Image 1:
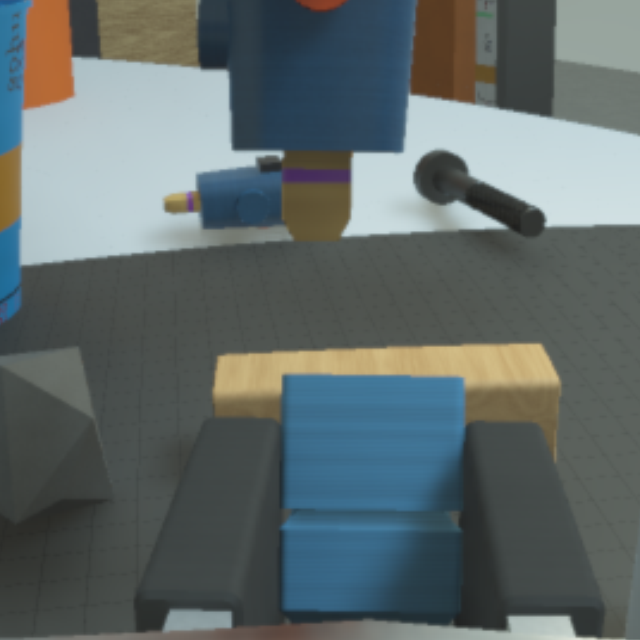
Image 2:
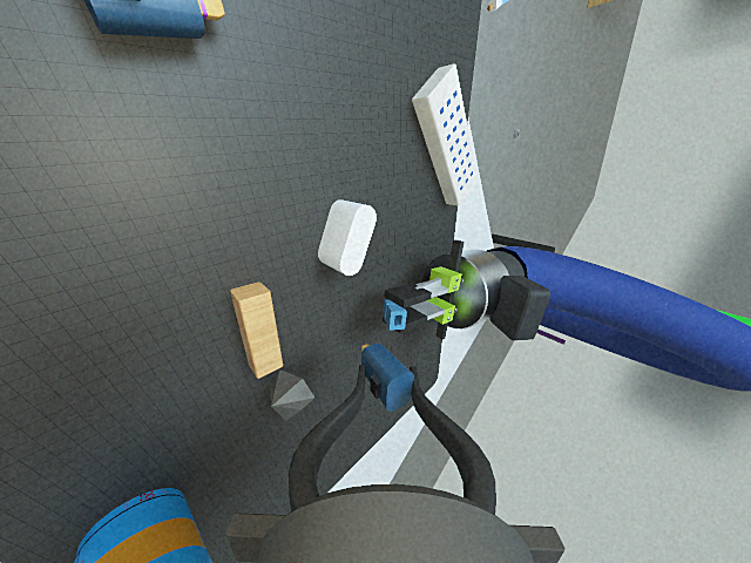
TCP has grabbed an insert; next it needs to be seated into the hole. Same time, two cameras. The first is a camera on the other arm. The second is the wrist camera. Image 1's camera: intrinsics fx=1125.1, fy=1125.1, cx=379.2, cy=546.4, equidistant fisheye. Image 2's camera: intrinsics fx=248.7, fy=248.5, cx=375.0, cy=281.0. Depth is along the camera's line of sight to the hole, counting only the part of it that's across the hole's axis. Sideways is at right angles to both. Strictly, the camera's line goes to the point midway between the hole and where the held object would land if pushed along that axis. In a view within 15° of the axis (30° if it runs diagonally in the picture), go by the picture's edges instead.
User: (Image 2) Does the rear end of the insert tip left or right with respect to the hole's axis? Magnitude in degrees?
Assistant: Right, 16 degrees

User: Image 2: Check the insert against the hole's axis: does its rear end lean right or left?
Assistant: Right

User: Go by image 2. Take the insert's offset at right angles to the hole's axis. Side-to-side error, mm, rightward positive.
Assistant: -32.5 mm

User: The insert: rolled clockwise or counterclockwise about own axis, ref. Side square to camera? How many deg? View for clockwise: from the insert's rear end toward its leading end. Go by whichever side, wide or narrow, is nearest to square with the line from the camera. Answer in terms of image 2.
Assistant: Can't tell exactly from this view: probably between 45 degrees clockwise and 14 degrees clockwise. A closer look or another angle would help.

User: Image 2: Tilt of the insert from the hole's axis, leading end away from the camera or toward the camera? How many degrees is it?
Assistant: Toward, 7 degrees
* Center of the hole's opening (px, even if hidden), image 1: [372, 382]
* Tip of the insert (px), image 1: [316, 239]
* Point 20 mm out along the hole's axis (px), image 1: [376, 188]
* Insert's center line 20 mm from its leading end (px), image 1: [319, 87]
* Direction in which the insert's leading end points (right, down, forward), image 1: [-0.03, 0.94, 0.33]
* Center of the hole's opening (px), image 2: [398, 320]
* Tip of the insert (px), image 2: [364, 348]
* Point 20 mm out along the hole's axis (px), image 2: [406, 334]
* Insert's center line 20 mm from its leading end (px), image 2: [377, 365]
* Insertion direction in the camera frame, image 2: [-0.22, -0.37, 0.90]
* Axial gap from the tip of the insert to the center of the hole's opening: 22.1 mm
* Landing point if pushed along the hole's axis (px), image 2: [359, 331]
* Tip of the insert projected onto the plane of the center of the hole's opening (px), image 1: [312, 408]

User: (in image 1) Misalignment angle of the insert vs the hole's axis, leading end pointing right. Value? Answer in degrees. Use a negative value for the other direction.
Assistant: 0

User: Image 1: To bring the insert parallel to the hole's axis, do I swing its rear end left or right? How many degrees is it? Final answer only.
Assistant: 0 degrees
